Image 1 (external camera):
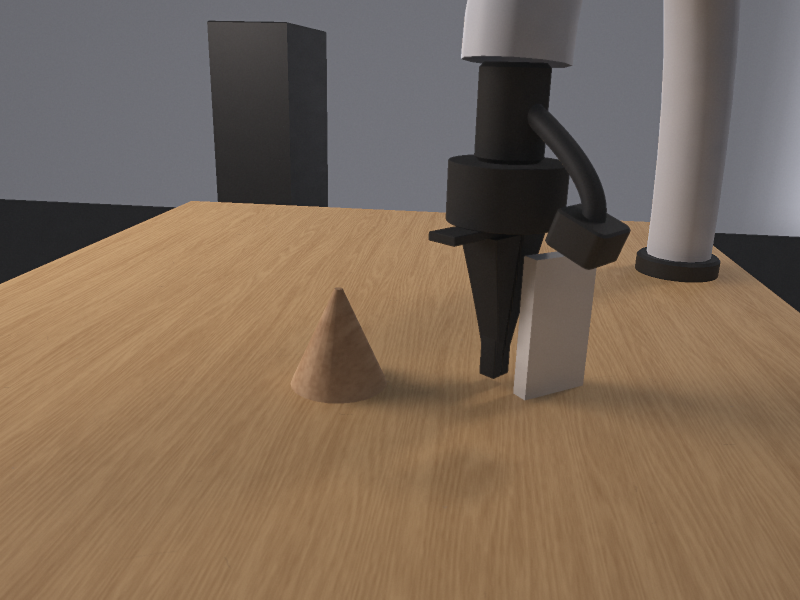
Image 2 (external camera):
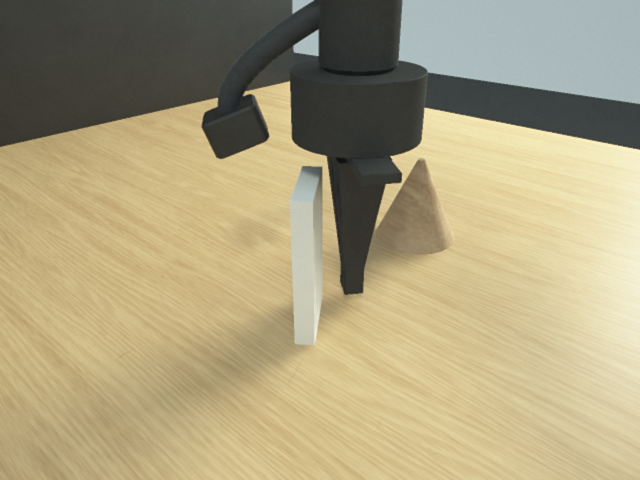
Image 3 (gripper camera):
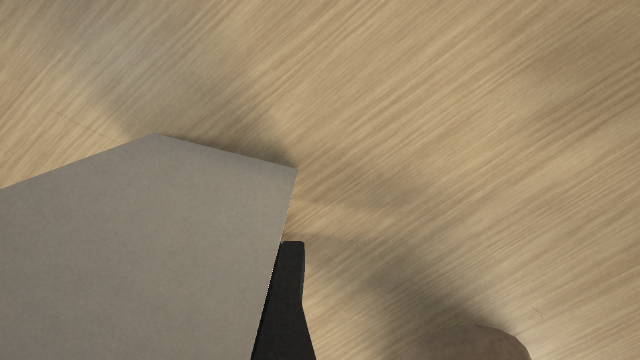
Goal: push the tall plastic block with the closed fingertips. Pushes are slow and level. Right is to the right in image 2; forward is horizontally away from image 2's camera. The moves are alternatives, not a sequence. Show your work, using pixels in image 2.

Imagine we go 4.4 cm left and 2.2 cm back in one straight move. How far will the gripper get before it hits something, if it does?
Path of the gripper's tip: (351, 287) to (288, 306)
Height above the table: 0.7 cm to 0.7 cm
After 0.7 cm, a finger hits the tall plastic block at (321, 166).
Answer: About 0.7 cm

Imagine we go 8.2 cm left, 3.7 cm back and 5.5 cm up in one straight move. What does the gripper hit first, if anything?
Path of the gripper's tip: (351, 287) to (221, 247)
Height above the table: 0.7 cm to 6.2 cm
After 0.9 cm, a finger hits the tall plastic block at (321, 166).
Answer: The tall plastic block
